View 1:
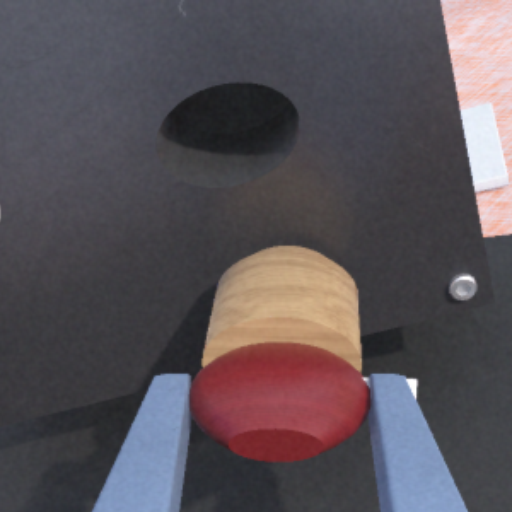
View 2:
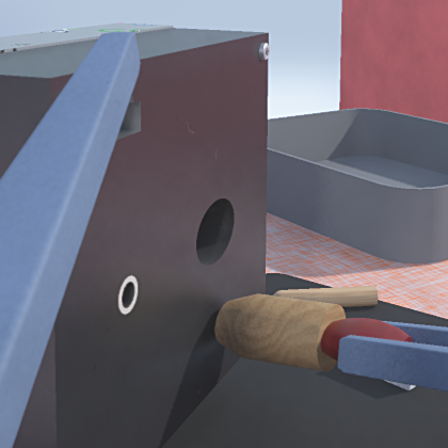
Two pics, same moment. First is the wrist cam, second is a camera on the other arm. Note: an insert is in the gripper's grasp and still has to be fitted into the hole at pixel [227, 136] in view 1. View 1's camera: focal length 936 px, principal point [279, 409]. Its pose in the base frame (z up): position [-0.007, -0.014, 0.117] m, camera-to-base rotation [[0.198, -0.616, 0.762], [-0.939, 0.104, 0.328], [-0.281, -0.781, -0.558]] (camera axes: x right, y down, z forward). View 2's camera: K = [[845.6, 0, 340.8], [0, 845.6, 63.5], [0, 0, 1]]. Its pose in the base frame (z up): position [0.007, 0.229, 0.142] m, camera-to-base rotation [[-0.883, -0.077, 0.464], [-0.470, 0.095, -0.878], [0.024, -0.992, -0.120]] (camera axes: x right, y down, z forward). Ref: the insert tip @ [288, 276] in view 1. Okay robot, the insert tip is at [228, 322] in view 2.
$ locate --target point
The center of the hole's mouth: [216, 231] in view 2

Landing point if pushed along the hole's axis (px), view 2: [219, 320]
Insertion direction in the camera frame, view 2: [-0.96, -0.06, 0.27]
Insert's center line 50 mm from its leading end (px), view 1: [276, 435]
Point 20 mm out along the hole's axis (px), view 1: [222, 180]

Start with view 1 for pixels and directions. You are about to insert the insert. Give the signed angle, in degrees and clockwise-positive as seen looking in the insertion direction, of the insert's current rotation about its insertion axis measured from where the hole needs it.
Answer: +16°

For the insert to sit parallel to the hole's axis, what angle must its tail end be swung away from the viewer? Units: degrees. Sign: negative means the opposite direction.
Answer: 0

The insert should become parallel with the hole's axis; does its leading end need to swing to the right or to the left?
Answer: Left

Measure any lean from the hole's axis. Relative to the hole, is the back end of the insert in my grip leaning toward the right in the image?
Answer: No
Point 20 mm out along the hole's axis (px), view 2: [283, 239]

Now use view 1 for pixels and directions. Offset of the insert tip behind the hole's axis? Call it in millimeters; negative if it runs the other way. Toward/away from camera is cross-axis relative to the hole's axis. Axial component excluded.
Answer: 25

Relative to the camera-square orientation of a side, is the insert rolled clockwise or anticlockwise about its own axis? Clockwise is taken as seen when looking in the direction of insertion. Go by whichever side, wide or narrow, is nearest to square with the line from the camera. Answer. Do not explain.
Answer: Anticlockwise
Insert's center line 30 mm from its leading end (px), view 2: [328, 336]
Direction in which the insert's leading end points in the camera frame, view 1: [0.04, -0.57, 0.82]
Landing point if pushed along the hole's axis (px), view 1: [288, 269]

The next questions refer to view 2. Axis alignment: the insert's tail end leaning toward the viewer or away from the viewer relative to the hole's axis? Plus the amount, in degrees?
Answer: Toward, 3 deg

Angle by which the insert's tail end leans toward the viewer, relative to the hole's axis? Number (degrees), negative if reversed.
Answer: 3
